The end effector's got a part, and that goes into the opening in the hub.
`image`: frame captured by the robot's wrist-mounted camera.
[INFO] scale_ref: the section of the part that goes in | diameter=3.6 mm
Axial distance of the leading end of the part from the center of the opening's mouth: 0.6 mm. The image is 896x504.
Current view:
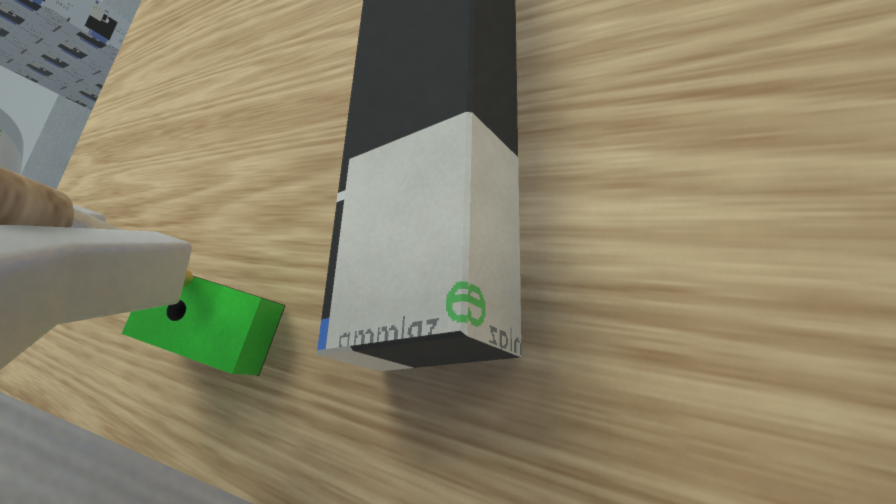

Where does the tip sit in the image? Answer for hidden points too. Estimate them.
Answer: [186, 278]

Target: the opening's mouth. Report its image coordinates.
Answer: [176, 310]

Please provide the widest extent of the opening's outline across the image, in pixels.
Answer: 22 px

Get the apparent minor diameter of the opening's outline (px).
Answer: 18 px

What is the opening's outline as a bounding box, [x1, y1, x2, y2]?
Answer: [166, 299, 186, 320]

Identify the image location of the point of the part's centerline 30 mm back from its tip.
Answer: [56, 228]

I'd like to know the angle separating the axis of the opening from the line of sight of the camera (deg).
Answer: 37°

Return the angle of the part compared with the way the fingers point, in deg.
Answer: 17°

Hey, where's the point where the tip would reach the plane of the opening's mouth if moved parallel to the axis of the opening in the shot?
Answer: [188, 279]

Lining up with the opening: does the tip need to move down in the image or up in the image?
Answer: Down

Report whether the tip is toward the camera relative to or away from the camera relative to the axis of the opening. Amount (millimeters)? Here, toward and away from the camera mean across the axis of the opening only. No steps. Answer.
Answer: 0 mm

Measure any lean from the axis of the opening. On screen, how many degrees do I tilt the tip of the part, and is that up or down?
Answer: 3°, up

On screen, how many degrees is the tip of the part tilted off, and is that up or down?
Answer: 3°, down

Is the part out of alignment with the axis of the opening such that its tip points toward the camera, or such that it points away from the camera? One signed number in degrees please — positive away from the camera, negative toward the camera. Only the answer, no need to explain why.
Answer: 0

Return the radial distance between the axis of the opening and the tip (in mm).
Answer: 6 mm
